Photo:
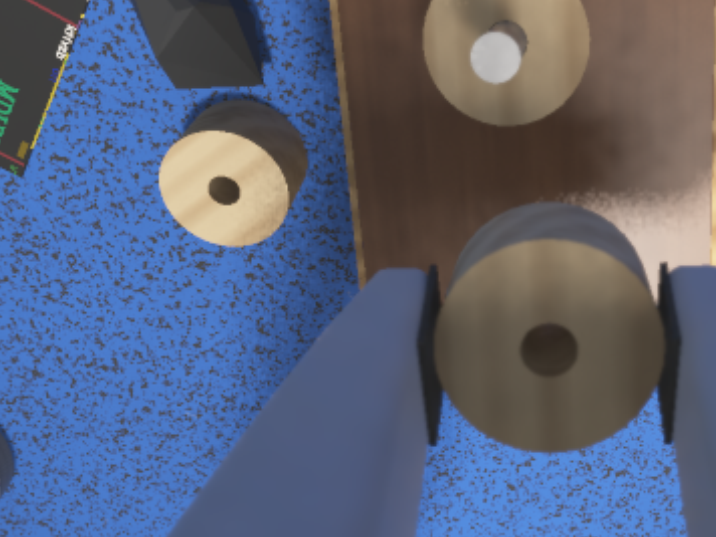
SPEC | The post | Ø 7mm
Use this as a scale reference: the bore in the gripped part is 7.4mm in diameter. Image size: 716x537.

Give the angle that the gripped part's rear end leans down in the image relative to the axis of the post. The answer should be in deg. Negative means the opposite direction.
0
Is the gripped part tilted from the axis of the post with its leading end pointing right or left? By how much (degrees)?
0°
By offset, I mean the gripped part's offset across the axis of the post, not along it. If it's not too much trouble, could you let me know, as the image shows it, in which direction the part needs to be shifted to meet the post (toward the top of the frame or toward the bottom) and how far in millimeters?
Toward the top of the frame, 34 mm
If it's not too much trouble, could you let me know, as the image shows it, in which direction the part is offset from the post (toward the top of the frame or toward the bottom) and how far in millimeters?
Toward the bottom of the frame, 34 mm
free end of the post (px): (495, 57)
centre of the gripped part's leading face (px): (549, 298)
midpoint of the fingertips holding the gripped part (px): (549, 315)
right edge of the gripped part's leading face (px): (648, 298)
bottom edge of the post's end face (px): (495, 83)
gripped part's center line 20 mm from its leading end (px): (549, 350)
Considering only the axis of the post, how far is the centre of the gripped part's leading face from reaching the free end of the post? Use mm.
Hard to tell when looking along the axis: about 0 to 12 mm. A look from the side would help.
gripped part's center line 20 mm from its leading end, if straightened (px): (549, 350)
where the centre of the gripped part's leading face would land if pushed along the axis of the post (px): (549, 289)
